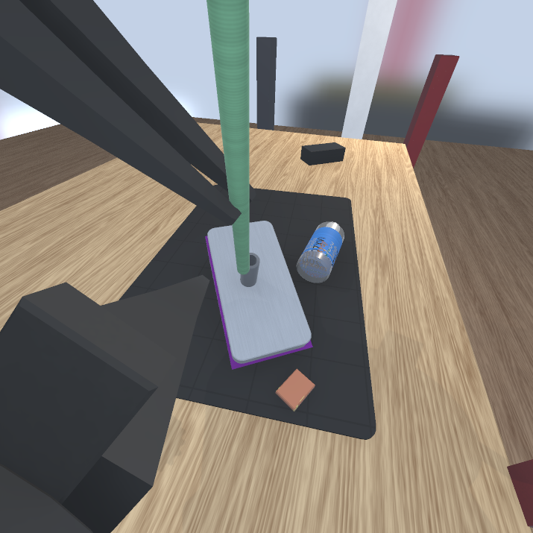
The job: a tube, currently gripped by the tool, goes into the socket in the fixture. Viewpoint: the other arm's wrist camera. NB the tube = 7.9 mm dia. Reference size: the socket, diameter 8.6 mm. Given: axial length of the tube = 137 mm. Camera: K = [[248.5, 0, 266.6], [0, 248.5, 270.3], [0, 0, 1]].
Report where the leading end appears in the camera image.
(243, 268)

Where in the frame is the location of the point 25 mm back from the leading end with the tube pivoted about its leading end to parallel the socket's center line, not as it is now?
(244, 246)

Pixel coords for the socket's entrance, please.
(250, 260)

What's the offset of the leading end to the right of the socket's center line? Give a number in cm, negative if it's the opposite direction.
-0.4

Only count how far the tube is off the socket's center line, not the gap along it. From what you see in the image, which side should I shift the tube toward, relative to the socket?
The right

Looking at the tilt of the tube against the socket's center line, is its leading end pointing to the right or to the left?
Right

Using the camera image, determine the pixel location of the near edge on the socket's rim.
(250, 265)

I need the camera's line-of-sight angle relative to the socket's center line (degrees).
31.5

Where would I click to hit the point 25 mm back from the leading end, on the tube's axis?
(242, 250)

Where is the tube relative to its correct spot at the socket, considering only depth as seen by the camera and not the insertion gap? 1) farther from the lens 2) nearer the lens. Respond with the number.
2

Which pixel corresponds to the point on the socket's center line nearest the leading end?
(250, 258)

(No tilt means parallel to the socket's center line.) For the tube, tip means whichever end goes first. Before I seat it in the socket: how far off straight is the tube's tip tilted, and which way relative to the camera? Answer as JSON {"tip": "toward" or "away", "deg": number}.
{"tip": "away", "deg": 5.3}

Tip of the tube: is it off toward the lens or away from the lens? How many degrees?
Away from the lens, 5.3°
